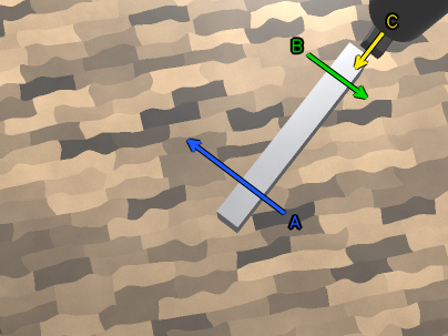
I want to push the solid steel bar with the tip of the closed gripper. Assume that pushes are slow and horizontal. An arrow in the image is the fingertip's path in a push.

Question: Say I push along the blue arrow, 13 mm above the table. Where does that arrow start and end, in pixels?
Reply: From (283, 212) to (189, 141)

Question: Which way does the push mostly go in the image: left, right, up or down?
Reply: left

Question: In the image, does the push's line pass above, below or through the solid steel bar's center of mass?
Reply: Below it

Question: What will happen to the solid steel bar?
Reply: It slides, and turns clockwise by about 45° (seen from above).
